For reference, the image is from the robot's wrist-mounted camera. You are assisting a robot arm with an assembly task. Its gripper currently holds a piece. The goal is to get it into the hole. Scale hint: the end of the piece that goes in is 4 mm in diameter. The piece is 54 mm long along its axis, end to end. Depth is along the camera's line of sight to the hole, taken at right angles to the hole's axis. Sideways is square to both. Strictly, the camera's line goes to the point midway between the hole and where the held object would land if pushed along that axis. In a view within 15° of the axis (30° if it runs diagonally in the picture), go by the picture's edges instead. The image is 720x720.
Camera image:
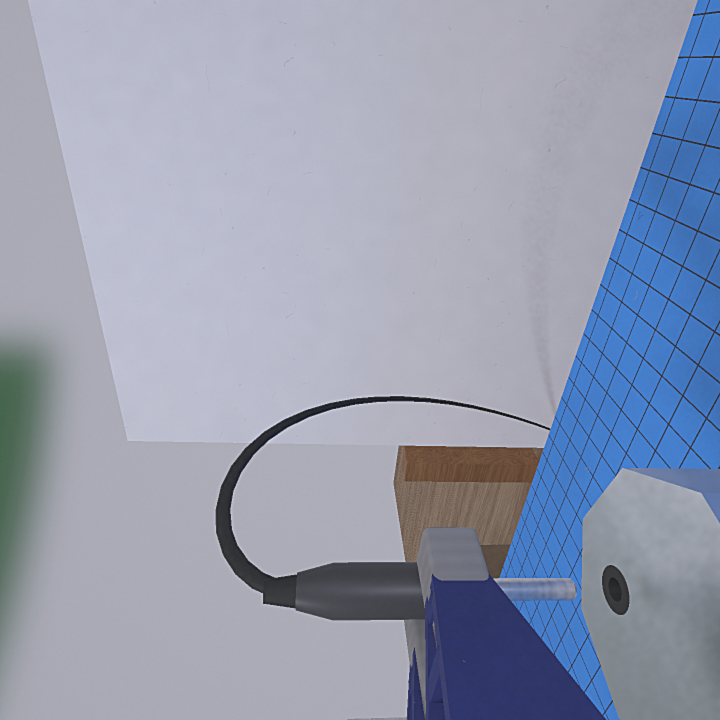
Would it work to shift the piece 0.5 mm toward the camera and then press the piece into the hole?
No. That move goes the wrong way. Shift the piece 0.5 mm away from the camera. Then guide it straight in.
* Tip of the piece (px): [573, 588]
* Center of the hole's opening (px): [615, 589]
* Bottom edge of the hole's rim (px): [617, 601]
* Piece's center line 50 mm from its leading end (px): [317, 591]
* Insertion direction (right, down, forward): [1.00, 0.03, 0.08]
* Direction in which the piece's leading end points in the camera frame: [1.00, 0.03, 0.08]
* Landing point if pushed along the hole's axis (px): [616, 588]
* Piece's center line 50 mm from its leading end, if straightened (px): [317, 591]
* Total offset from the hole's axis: 0.5 mm
